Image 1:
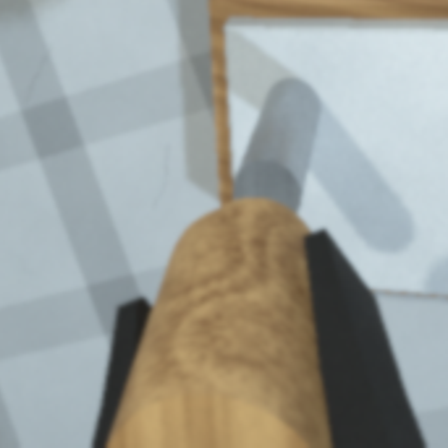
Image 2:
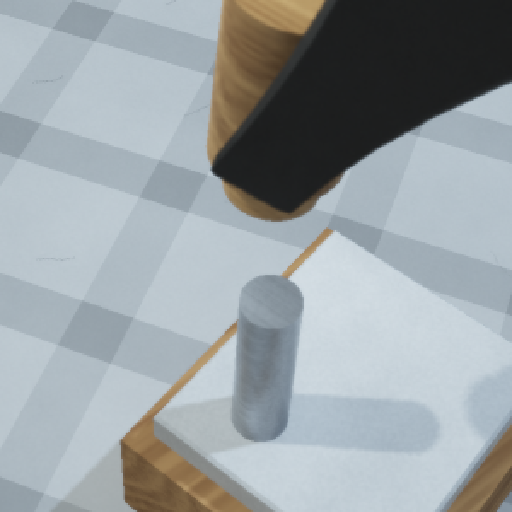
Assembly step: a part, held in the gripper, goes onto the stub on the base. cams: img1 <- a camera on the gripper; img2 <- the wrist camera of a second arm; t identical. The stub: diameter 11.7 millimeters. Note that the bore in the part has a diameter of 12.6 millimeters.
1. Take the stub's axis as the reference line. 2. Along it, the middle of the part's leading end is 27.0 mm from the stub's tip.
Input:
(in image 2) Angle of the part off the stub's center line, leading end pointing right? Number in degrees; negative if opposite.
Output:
-3
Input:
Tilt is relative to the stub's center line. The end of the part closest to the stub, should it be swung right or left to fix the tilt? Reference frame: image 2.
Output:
It should be swung right.
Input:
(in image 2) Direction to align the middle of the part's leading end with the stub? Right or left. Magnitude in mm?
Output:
right, 2.0 mm
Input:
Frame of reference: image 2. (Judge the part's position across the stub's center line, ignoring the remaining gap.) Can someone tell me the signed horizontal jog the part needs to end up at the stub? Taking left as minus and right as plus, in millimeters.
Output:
+2.0 mm
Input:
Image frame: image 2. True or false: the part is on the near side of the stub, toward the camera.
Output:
False
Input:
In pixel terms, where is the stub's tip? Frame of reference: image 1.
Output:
(266, 193)
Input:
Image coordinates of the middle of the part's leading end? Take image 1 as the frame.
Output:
(259, 253)
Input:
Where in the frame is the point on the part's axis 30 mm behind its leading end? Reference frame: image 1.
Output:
(234, 406)
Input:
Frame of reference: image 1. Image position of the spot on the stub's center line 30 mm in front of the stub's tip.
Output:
(237, 292)
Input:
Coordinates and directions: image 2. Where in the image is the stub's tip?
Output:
(271, 301)
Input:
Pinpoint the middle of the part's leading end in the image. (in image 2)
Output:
(271, 183)
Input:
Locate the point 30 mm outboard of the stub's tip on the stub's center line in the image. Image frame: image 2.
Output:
(282, 195)
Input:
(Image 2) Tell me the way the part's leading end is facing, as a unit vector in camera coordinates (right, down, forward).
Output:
[-0.09, 0.68, 0.73]
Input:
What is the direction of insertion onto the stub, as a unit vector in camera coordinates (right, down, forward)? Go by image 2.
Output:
[-0.03, 0.67, 0.74]
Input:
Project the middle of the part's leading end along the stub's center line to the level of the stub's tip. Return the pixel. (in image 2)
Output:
(262, 278)
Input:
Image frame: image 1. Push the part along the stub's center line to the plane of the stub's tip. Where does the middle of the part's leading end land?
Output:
(282, 169)
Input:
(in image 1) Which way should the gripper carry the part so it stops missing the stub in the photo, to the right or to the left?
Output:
It should carry it to the left.
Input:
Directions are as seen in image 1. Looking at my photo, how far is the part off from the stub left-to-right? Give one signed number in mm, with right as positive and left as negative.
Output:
+1.4 mm
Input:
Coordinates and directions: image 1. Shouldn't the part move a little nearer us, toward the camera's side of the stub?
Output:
No
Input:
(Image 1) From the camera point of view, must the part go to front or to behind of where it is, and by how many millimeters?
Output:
To behind, 4.8 mm
